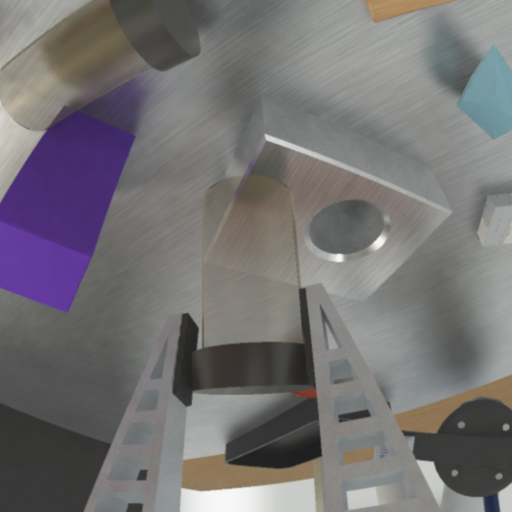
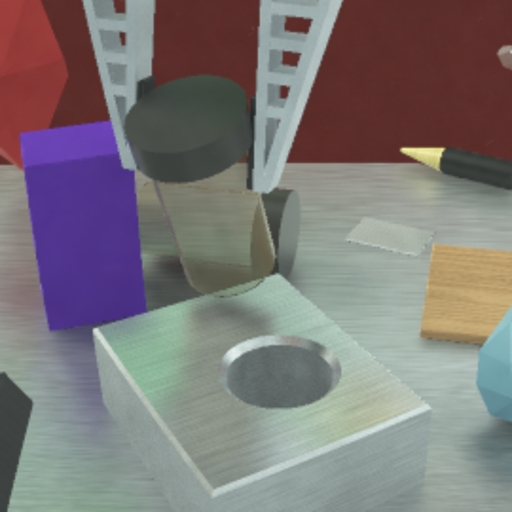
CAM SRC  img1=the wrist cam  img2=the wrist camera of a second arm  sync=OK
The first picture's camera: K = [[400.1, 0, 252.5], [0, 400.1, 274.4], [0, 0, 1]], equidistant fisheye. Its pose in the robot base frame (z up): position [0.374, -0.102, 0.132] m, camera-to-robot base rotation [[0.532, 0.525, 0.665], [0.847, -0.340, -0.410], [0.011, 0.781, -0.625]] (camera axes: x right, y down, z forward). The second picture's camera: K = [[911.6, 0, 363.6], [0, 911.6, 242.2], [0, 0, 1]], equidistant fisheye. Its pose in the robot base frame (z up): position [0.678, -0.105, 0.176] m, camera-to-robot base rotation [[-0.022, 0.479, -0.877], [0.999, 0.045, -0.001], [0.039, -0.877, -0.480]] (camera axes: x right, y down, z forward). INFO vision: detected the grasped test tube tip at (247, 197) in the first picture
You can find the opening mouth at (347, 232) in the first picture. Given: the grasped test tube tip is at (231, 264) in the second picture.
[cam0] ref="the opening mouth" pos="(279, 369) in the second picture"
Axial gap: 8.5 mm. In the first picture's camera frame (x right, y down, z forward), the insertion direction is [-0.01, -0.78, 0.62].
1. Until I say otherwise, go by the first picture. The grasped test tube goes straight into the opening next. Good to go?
No. Tilt the grasped test tube's back end 18 degrees closer to the camera, pivoting on its tip. Move the grasped test tube 32.0 mm right and 30.7 mm farther from the camera. Then push it straight in.
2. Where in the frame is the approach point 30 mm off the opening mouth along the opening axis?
(362, 298)
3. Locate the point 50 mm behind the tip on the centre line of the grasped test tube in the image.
(254, 361)
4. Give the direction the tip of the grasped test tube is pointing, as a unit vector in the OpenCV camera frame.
[-0.04, -0.94, 0.35]
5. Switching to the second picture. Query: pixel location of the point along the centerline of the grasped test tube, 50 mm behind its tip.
(191, 136)
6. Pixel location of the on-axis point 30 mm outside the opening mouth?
(278, 274)
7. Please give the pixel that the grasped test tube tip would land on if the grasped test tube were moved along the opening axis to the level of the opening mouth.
(231, 288)
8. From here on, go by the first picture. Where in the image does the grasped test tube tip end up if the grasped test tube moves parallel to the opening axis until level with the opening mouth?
(247, 181)
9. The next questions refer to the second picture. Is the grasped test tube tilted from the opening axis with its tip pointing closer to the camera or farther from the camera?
farther
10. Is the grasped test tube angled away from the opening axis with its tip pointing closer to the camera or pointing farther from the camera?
farther
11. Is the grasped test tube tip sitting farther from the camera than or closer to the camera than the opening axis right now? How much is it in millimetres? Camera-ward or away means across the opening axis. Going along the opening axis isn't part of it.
farther, 42.4 mm
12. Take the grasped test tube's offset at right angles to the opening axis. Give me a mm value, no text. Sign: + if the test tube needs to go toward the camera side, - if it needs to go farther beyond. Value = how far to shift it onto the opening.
42.4
